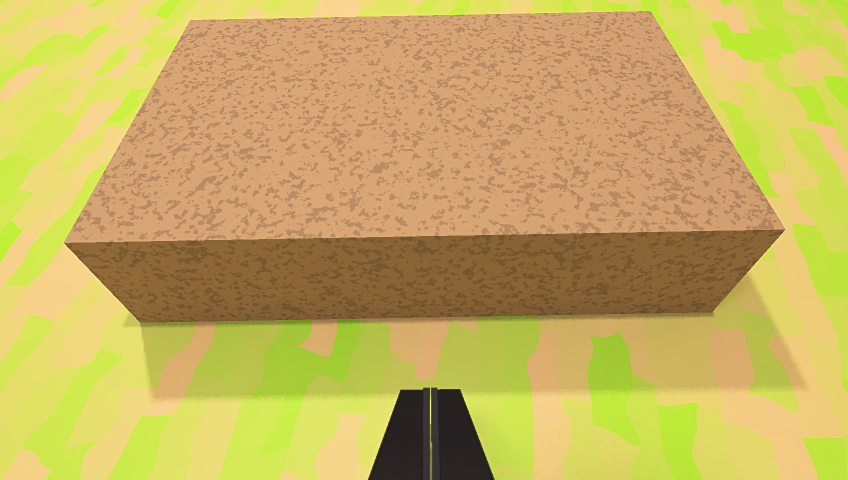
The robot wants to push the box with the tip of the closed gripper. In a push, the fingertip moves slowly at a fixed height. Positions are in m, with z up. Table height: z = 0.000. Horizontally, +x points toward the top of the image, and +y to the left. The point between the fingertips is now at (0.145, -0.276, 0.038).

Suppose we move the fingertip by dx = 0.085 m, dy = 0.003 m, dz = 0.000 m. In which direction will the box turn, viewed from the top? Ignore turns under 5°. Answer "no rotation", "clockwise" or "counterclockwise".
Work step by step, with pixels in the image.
The push goes from (430, 400) to (420, 165).
In the image, it goes mostly up.
The center of mass is at (422, 150). Projected to the push's height, it's at (422, 122).
The push's line passes through the center of mass.
Pushing up, through the center of mass, slides it with almost no turn.
Answer: no rotation
